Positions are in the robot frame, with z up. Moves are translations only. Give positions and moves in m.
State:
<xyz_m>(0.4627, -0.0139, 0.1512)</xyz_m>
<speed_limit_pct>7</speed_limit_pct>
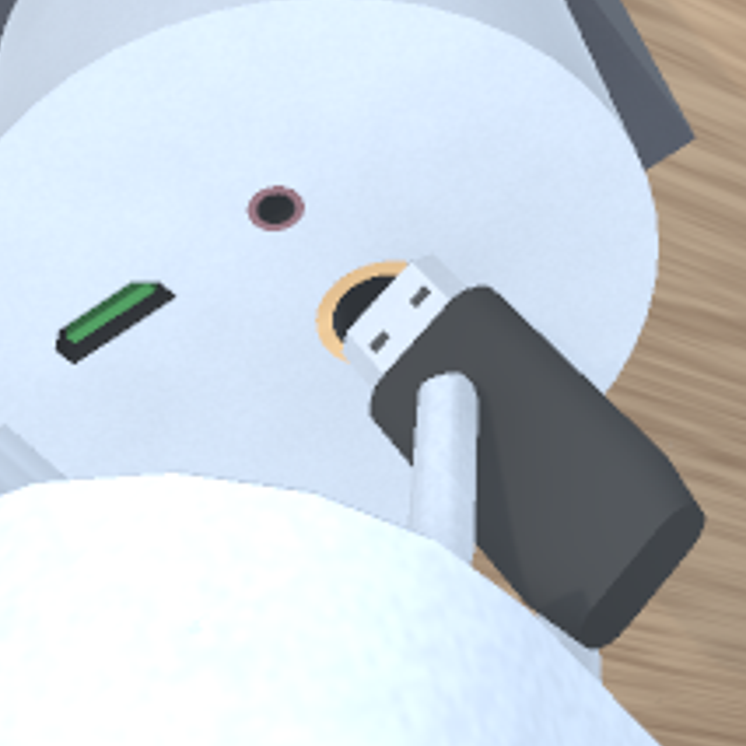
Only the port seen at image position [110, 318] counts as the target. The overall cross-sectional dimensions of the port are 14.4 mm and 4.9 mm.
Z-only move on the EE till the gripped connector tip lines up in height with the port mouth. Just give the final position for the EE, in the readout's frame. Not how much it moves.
(0.4627, -0.0139, 0.1436)
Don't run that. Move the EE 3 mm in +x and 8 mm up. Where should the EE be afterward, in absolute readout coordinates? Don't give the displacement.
(0.4657, -0.0139, 0.1592)
